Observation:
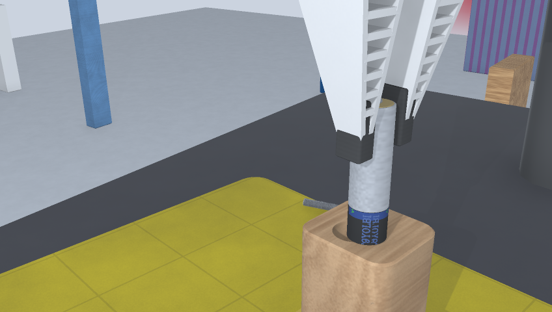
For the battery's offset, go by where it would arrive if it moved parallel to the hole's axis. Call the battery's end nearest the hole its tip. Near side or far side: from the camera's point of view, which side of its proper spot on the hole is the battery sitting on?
Near side

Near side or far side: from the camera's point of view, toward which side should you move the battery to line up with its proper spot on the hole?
Far side

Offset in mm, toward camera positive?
3.6 mm

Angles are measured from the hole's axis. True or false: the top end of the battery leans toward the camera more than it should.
False

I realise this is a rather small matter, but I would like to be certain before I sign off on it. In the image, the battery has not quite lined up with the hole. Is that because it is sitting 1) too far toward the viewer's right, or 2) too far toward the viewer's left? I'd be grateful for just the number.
1
